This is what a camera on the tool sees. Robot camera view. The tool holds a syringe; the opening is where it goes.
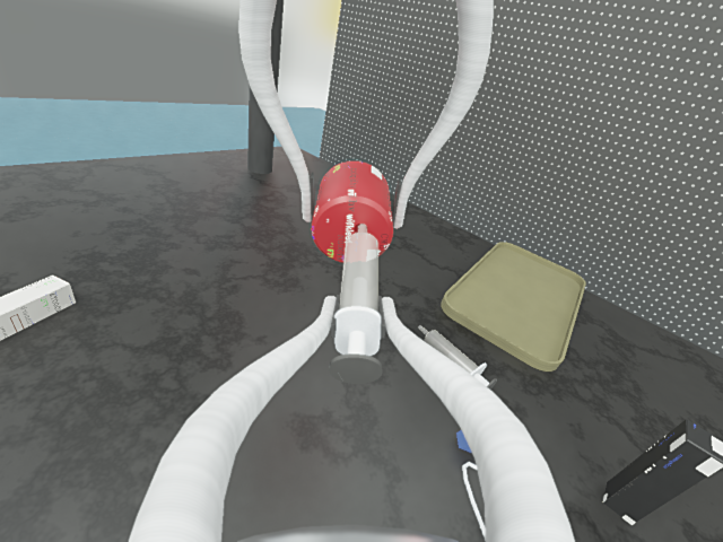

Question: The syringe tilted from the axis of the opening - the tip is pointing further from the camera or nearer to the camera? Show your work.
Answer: If it were straight, the syringe would be seen about 33° from end-on
It's seen about 38° from end-on
Its rear end leans 38 - 33 = 5° further from the camera, so its tip points nearer to the camera
Answer: Nearer
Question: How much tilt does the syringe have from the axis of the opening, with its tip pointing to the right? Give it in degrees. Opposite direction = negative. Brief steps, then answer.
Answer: Tip at [362, 227]
50 mm back along its center line: [359, 301]
If it were straight, that would be at [361, 294]
The difference has a component of 2.8 px to the left
At about 2.41 px/mm, that's 2.8 / 2.41 = 1.2 mm
Its rear end leans asin(1.2 / 50) = 1° that way, so its tip points to the right
Answer: +1
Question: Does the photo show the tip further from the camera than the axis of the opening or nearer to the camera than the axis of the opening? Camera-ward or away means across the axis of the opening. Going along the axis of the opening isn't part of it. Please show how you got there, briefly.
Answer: Tip at [362, 227], opening at [360, 229]
Gap along the axis ≈ 1.1 mm
Pushed straight in, it lands at [362, 226]
Its miss has a component of 3.4 px nearer to the camera
Scale that way ≈ 1.6 px/mm
Offset = 3.4 / 1.6 = 2.1 mm
Answer: Nearer
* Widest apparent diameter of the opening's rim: 14 px
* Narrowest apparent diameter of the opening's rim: 12 px
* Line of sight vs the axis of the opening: 34°
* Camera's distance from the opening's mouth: 18.3 cm
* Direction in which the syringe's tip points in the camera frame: [0.03, -0.71, 0.70]
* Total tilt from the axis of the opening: 5°
